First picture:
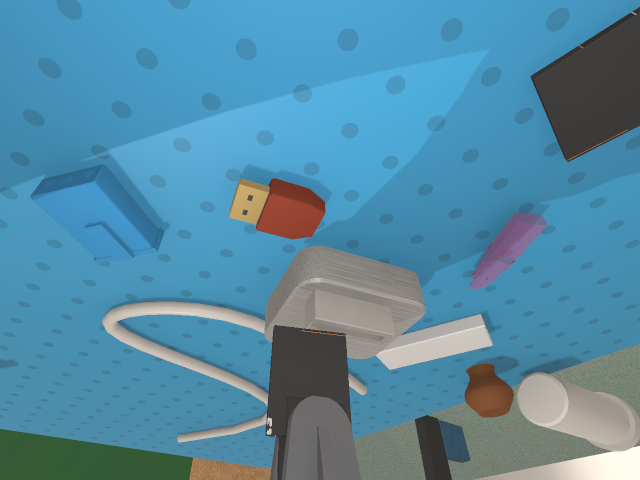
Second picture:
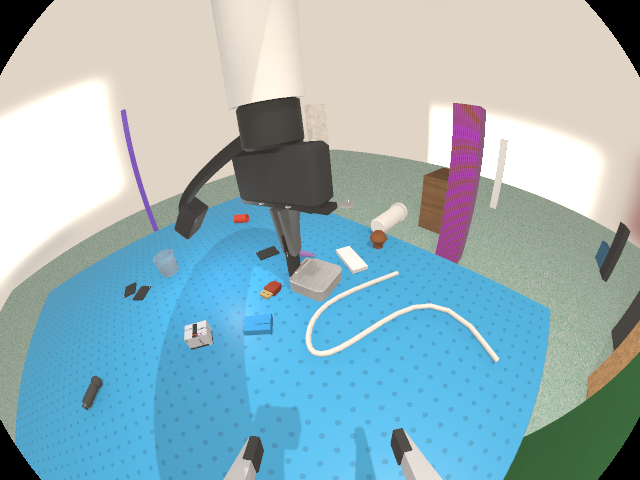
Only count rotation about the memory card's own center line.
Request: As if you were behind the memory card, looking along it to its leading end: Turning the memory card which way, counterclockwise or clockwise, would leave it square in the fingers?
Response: clockwise
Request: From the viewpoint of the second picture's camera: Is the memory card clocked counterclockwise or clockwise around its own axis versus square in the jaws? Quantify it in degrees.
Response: 9° counterclockwise
